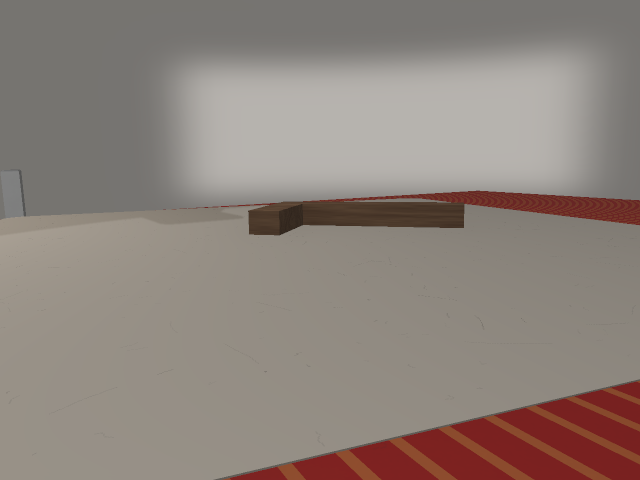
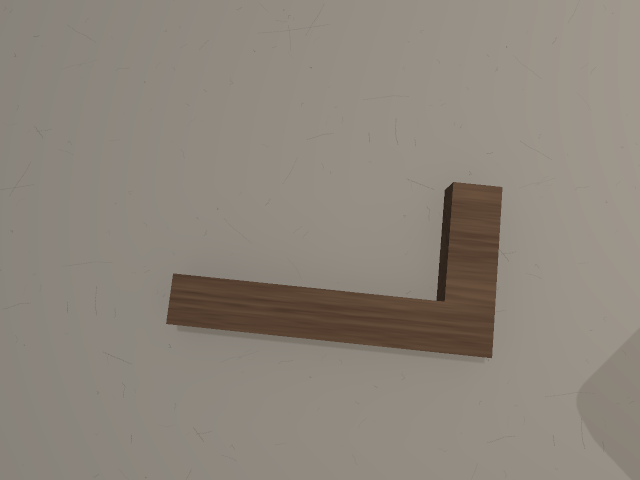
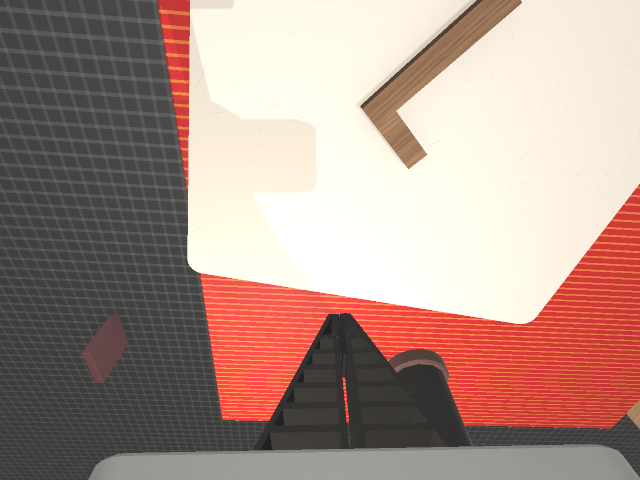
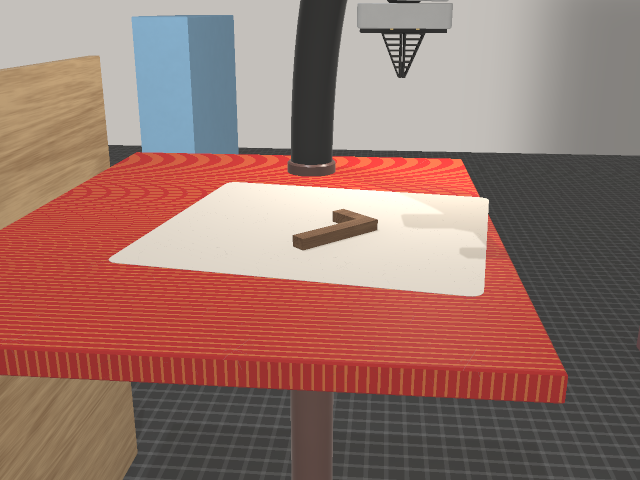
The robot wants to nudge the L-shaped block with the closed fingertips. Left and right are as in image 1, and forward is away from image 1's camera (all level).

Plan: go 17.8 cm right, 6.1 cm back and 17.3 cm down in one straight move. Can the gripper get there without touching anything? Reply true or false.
true
